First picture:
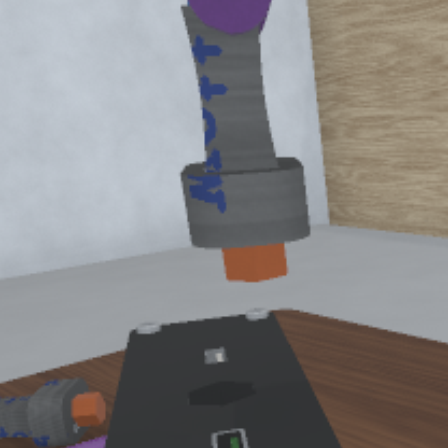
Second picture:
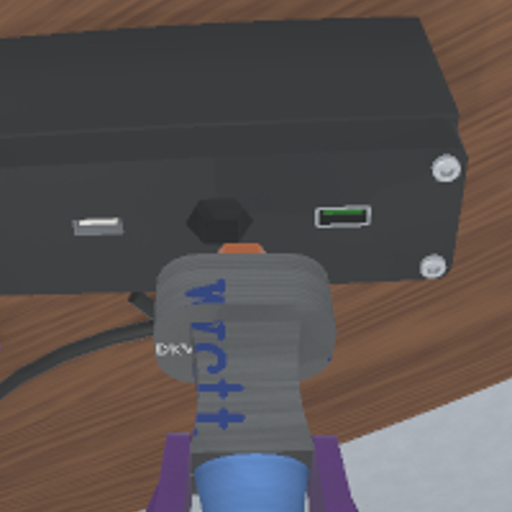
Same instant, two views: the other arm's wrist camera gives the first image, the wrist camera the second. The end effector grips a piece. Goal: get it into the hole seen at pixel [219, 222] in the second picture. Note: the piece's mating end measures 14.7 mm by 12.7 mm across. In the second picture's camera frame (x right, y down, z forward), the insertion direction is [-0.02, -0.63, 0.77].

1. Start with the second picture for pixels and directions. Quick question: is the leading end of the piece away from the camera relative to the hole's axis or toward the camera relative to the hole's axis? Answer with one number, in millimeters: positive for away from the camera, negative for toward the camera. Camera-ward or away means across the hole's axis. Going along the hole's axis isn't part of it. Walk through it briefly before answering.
The second picture: leading end at (241, 264), hole at (219, 222)
The first picture: leading end at (257, 274), hole at (221, 392)
Let g be the gap along the axis, d the offset away from the second picture's camera, and s the offset to the right in the second picture
s ≈ 5.0 mm
In the second picture it looks 8.9 mm out along the axis: 0.64 g + 0.77 d - 0.01 s = 8.9
In the first picture it looks 24.2 mm out along the axis: 0.94 g + 0.02 d - 0.33 s = 24.2
Solving: g = 27.7 mm, d = -11.4 mm
So: -11.4
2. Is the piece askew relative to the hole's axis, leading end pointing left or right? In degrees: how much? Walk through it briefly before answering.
Leading end at (241, 264)
50 mm back along its center line: (250, 462)
If it were straight, that would be at (242, 462)
The difference has a component of 8.1 px right
At about 5.85 px/mm, that's 8.1 / 5.85 = 1.4 mm
Its rear end leans asin(1.4 / 50) = 2° that way, so its leading end points left
So: left, 2°
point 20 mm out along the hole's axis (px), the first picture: (208, 309)
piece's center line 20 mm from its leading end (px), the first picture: (244, 180)
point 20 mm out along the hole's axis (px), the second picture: (218, 277)
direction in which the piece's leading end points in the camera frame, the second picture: [-0.05, -0.63, 0.77]
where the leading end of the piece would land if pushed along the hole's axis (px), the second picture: (240, 185)
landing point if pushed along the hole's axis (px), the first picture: (273, 393)
